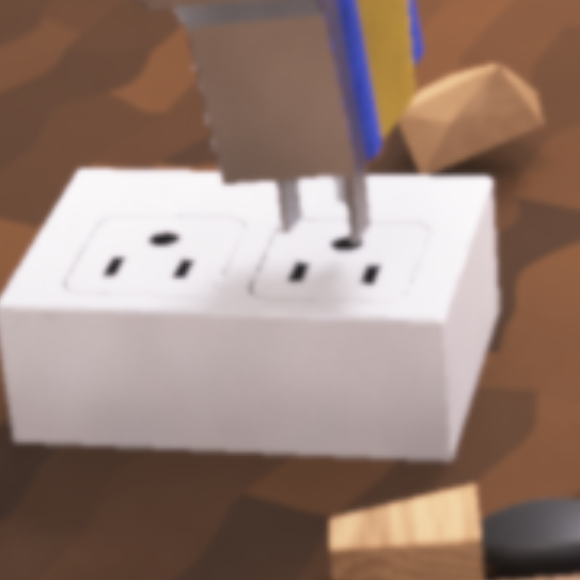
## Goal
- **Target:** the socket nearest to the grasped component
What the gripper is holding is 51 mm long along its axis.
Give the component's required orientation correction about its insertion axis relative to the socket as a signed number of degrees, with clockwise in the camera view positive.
-10°
